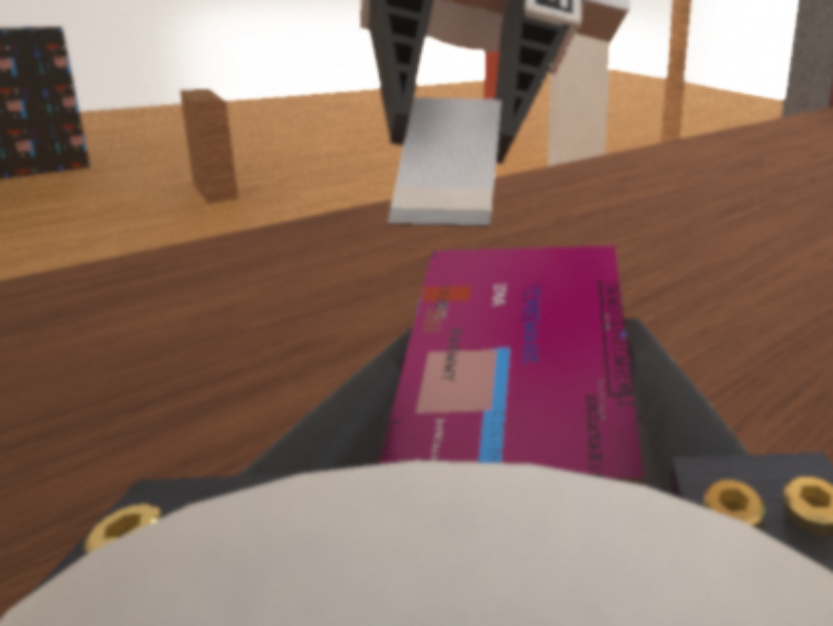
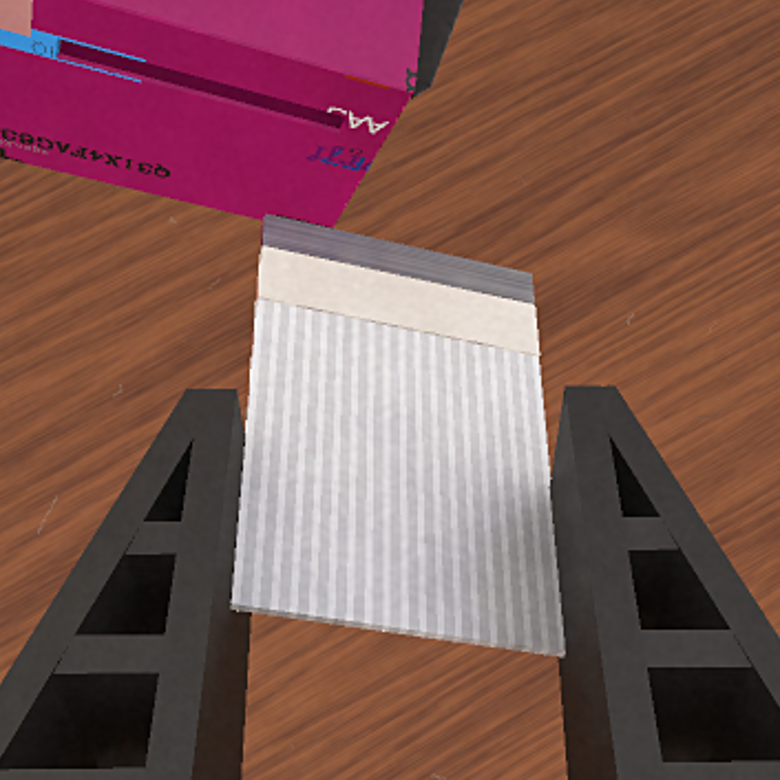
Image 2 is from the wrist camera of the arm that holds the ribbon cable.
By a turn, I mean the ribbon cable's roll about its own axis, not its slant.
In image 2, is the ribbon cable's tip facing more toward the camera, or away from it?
Away

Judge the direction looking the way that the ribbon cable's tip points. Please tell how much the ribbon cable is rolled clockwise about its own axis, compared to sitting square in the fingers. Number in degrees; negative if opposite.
16.5

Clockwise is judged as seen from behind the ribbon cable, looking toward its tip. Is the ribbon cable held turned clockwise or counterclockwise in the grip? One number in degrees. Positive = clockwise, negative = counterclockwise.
16.5

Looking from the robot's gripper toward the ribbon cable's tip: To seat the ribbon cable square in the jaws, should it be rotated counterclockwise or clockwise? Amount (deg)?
16.5 degrees counterclockwise
